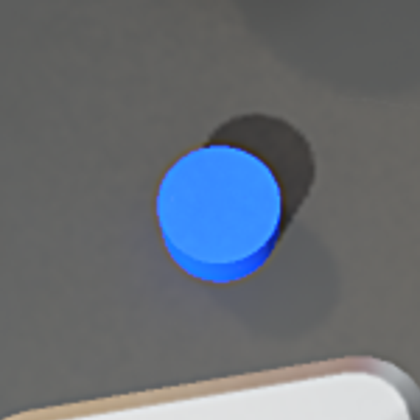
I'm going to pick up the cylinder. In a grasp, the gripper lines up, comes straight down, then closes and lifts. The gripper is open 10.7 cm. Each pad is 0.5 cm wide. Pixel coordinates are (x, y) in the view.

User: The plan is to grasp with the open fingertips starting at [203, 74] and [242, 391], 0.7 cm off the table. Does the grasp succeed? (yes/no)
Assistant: yes
